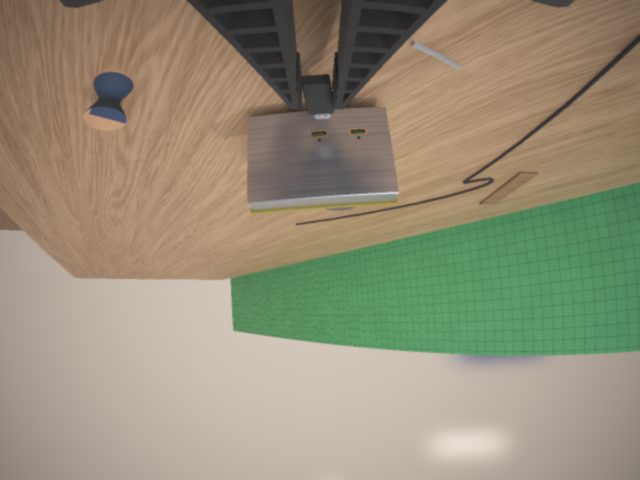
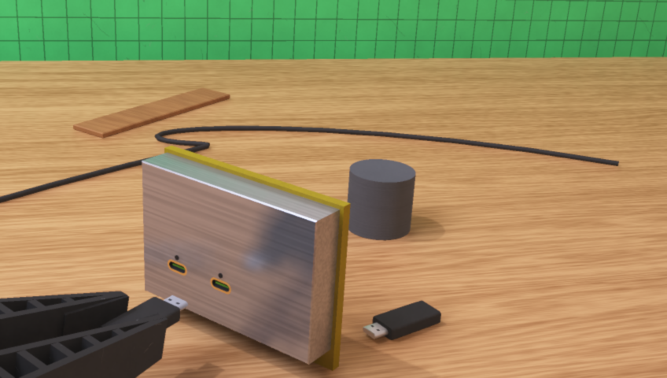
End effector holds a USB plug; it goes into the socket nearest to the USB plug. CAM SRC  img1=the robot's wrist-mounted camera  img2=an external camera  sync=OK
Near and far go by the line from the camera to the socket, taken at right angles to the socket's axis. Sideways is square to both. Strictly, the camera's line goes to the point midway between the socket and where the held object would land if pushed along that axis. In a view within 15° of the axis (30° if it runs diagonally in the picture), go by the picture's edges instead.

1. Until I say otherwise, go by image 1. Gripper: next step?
Tilt the USB plug's rear end 4° right, pivoting on its tip. Twist it 3° counterclockwise, as seen from its rear end. Shift the USB plug 2.8 mm left. Then guide it straight in.
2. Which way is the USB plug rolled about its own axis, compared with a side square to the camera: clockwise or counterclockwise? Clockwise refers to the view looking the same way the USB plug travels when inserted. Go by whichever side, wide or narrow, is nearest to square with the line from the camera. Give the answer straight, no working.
Clockwise
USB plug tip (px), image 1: (322, 116)
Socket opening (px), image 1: (319, 133)
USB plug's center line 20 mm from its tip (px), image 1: (318, 96)
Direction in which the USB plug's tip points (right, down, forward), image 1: [0.11, 0.12, 0.99]
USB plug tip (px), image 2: (179, 301)
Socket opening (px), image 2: (220, 285)
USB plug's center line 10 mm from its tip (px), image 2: (161, 311)
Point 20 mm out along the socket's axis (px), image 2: (183, 304)
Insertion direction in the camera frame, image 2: [0.58, -0.27, 0.77]
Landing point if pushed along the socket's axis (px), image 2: (215, 282)
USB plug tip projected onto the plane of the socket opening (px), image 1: (323, 133)
